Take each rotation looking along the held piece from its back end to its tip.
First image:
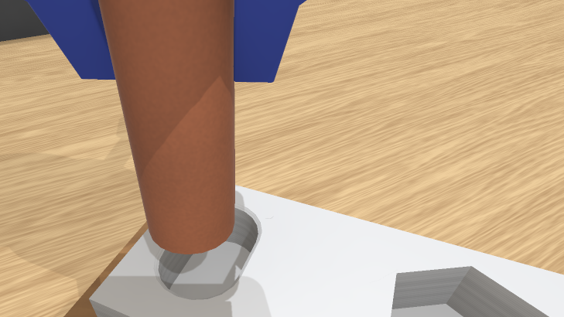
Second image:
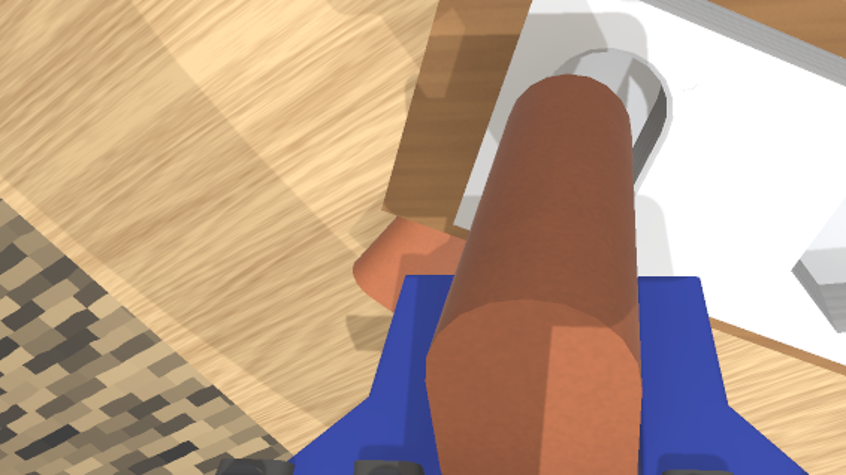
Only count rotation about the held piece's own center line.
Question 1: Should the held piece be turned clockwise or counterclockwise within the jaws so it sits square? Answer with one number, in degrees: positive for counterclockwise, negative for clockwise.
0
